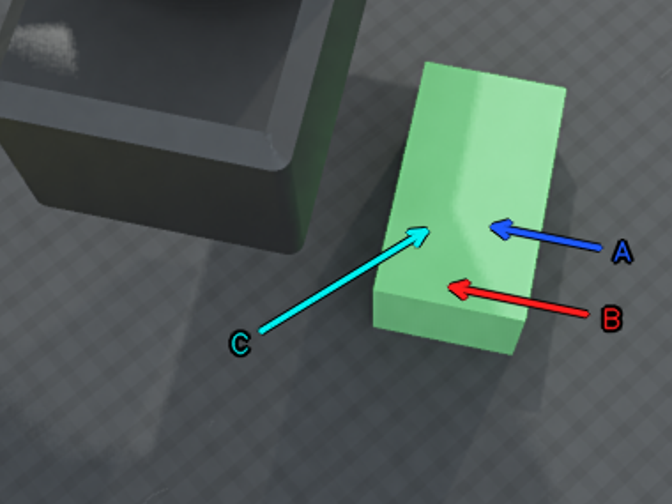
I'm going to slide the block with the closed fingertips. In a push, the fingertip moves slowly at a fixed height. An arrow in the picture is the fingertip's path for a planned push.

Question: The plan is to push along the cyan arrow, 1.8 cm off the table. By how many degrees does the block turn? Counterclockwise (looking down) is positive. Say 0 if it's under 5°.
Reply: 15
